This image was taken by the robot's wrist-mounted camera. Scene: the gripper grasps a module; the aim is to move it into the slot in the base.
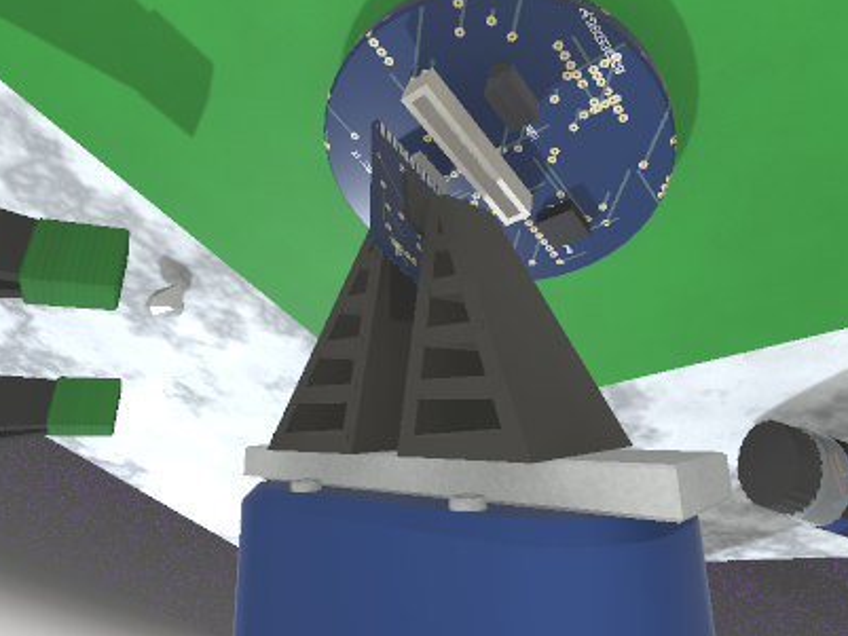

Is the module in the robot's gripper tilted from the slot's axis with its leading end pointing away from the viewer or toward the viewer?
away

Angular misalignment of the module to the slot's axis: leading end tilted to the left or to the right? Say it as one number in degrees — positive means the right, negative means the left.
-14

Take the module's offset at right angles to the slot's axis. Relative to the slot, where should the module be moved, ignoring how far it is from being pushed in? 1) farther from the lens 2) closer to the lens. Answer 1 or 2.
2

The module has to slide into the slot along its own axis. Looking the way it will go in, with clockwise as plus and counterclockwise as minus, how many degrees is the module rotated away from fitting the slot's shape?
+3°

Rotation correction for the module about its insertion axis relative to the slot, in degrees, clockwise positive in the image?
-3
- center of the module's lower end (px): [423, 174]
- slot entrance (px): [469, 160]
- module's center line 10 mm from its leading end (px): [425, 203]
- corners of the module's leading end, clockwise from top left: [371, 122], [377, 118], [467, 218], [461, 221]
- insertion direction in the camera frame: [0.17, -0.67, 0.72]
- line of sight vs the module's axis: 36 degrees
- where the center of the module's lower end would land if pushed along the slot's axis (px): [425, 167]
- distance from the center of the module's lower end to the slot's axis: 10 mm
